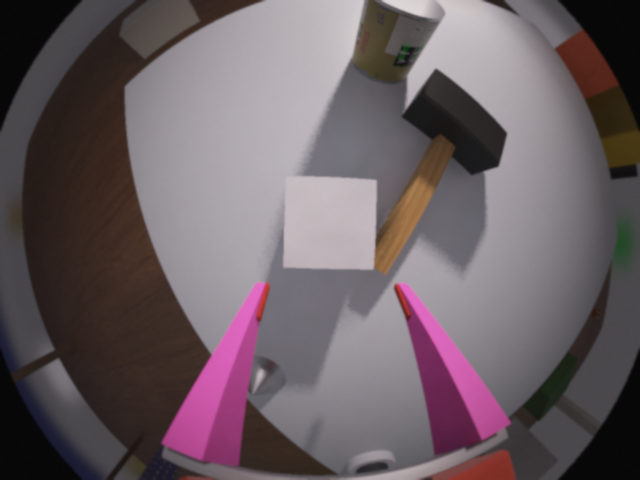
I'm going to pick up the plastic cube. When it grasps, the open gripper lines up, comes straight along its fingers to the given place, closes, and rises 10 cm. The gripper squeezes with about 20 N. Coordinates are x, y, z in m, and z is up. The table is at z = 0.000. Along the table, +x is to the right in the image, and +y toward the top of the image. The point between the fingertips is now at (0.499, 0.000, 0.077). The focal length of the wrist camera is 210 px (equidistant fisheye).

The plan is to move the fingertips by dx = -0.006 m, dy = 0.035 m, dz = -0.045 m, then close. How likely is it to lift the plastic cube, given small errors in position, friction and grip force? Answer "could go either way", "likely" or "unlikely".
likely

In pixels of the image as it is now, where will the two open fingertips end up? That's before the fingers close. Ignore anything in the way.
(274, 229) and (370, 230)
